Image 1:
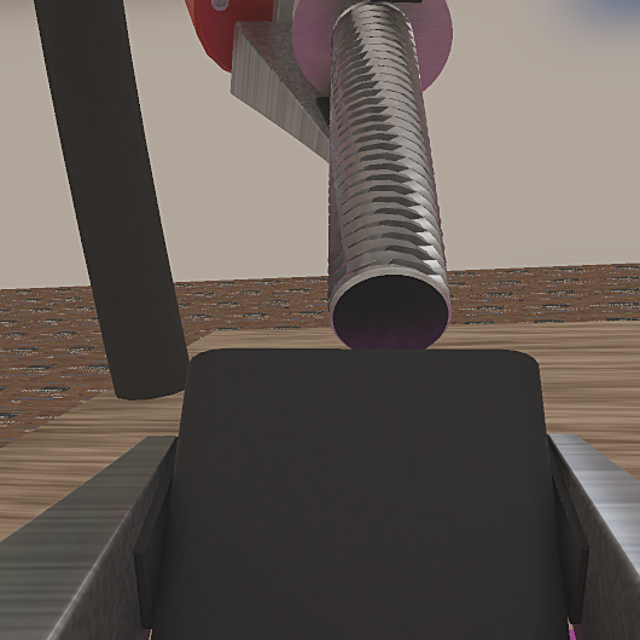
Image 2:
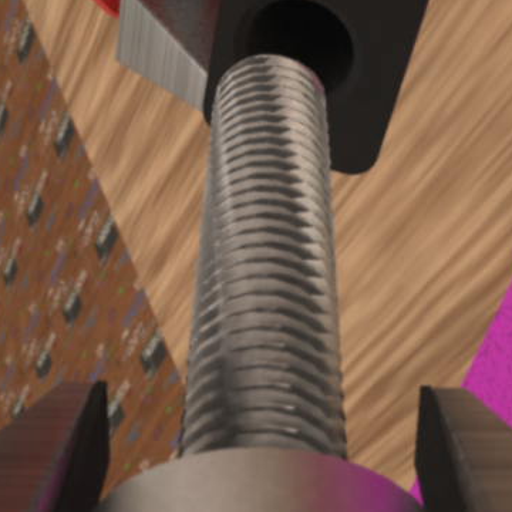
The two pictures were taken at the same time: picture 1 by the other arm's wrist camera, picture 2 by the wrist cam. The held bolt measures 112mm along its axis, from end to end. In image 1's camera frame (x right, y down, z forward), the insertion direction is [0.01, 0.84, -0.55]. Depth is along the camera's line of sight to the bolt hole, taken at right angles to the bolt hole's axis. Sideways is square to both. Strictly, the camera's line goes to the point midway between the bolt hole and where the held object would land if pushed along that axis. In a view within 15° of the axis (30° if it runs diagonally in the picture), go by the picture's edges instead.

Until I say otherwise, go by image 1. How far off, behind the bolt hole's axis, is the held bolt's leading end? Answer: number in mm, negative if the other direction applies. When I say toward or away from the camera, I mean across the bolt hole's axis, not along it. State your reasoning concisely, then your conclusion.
Image 1: tip at (390, 318), bolt hole at (374, 403)
Image 2: tip at (269, 101), bolt hole at (297, 54)
Let g be the gap along the axis, d the offset away from image 1's camera, and s the offset to the right in image 1
s ≈ 2.5 mm
In image 1 it looks 13.2 mm out along the axis: 0.9 g - 0.45 d = 13.2
In image 2 it looks -0.5 mm across the axis (right is positive): 0.98 d + 0.22 s = -0.5
Solving: g = 14.1 mm, d = -1.1 mm
Final answer: -1.1

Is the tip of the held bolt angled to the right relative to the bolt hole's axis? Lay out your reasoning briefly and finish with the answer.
Tip at (390, 318)
50 mm back along its center line: (379, 142)
If it were straight, that would be at (388, 91)
The difference has a component of 9.5 px to the left
At about 5.19 px/mm, that's 9.5 / 5.19 = 1.8 mm
Its back end leans asin(1.8 / 50) = 2° that way, so its tip points to the right
Final answer: yes

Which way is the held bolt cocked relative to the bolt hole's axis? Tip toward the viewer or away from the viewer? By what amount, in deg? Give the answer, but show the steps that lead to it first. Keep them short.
Tip at (390, 318)
50 mm back along its center line: (379, 142)
If it were straight, that would be at (388, 91)
The difference has a component of 45.5 px away from the viewer
At about 3.76 px/mm, that's 45.5 / 3.76 = 12.1 mm
Its back end leans asin(12.1 / 50) = 14° that way, so its tip points toward the viewer
Final answer: toward, 14°

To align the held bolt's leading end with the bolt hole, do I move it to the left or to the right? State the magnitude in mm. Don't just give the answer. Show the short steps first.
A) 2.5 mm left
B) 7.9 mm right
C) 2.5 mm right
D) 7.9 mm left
Tip at (390, 318), bolt hole at (374, 403)
Gap along the axis ≈ 14.2 mm
Pushed straight in, it lands at (391, 400)
Its miss has a component of 17.0 px to the right
Scale that way ≈ 6.77 px/mm
Offset = 17.0 / 6.77 = 2.5 mm
Final answer: A
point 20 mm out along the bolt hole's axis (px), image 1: (374, 291)
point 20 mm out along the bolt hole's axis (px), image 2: (269, 107)
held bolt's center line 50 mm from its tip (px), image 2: (266, 285)
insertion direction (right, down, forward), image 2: [0.23, -0.58, 0.78]
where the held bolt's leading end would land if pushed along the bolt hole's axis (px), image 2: (289, 64)

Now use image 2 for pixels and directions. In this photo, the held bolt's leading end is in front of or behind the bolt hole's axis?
behind
